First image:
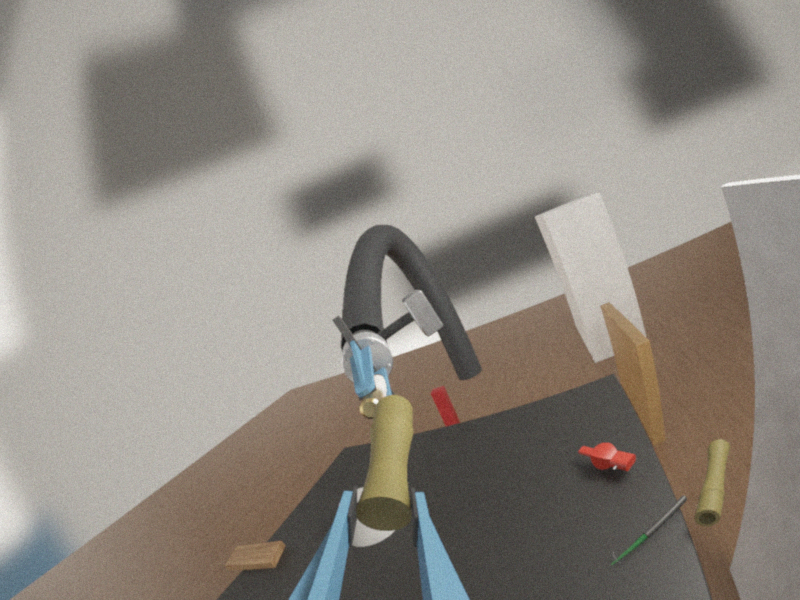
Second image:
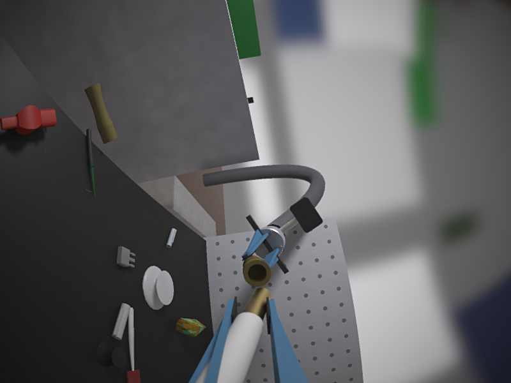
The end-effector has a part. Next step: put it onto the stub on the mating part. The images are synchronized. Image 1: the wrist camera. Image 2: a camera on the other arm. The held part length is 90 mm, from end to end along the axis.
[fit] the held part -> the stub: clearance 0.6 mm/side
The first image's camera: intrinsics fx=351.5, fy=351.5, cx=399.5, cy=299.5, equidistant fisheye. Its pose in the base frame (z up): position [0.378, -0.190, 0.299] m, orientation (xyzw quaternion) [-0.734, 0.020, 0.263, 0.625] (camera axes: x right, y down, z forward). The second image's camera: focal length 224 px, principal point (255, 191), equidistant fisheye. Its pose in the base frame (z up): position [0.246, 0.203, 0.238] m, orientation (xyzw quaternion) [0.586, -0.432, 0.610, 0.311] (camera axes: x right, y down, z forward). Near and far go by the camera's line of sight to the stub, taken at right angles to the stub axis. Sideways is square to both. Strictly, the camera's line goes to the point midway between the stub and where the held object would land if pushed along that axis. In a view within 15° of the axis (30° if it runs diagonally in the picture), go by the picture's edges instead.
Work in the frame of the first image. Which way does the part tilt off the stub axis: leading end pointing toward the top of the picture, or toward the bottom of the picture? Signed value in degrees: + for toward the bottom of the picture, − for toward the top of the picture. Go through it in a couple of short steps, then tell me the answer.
Leading end at (393, 410)
50 mm back along its center line: (388, 459)
If it were straight, that would be at (394, 431)
The difference has a component of 30.5 px toward the bottom of the picture
At about 1.72 px/mm, that's 30.5 / 1.72 = 17.7 mm
Its tail end leans asin(17.7 / 50) = 21° that way, so its leading end points toward the top of the picture
Final answer: -21
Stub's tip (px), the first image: (370, 409)
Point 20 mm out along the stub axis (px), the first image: (368, 416)
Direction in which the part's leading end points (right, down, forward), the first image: [0.04, -0.27, 0.96]
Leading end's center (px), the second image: (257, 273)
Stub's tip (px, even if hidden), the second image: (262, 294)
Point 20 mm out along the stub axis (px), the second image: (266, 285)
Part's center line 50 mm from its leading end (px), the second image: (254, 268)
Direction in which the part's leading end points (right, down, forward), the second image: [0.05, -0.25, -0.97]
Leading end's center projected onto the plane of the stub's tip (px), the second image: (254, 278)
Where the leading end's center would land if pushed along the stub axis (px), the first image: (393, 406)
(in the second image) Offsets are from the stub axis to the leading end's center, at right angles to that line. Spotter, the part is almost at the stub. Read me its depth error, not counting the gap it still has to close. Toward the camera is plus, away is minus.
+10.3 mm
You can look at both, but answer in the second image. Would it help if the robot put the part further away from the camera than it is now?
Yes
